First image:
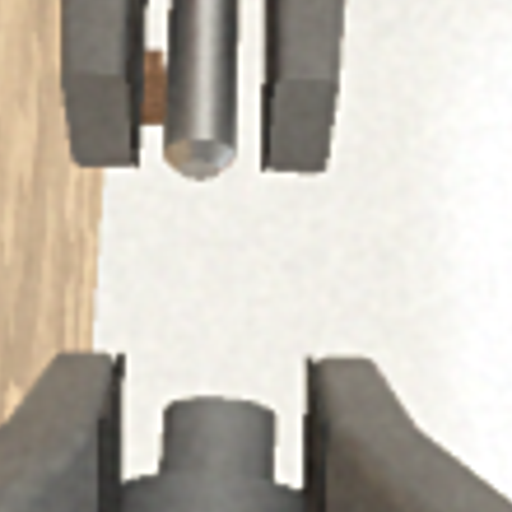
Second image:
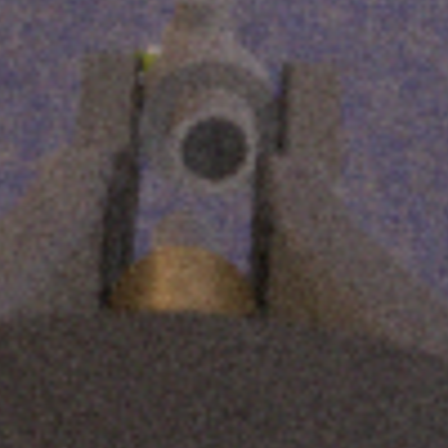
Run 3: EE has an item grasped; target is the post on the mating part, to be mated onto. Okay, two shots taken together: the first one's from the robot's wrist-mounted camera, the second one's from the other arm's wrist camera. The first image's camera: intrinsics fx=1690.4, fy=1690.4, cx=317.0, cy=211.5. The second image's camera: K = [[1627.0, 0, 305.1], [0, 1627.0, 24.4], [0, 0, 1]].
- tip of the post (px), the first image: (198, 171)
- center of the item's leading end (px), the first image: (221, 411)
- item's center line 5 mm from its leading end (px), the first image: (217, 455)
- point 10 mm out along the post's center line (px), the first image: (196, 250)
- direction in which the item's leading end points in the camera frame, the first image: [0.05, -0.93, 0.37]
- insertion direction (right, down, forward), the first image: [0.00, -0.90, 0.45]
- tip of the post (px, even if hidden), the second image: (186, 238)
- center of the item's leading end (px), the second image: (214, 149)
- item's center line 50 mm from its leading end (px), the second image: (198, 56)
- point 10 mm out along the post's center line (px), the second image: (187, 216)
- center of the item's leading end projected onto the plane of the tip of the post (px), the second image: (215, 200)
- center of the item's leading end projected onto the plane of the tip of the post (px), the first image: (226, 191)
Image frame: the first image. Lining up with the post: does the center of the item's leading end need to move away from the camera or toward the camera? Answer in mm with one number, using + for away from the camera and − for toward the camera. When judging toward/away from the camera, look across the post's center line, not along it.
-5
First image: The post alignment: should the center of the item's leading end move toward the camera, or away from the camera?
toward
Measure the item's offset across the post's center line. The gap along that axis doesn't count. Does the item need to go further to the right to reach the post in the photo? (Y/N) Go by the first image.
N
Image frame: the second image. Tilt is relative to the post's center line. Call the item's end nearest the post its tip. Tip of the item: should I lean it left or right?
Left.
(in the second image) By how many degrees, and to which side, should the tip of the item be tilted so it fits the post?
3° to the left
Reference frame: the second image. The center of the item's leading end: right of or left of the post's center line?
right
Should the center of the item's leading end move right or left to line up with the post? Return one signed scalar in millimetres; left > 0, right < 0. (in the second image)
+3
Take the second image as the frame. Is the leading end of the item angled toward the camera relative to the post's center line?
no
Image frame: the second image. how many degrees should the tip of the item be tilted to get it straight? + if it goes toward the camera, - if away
+5°
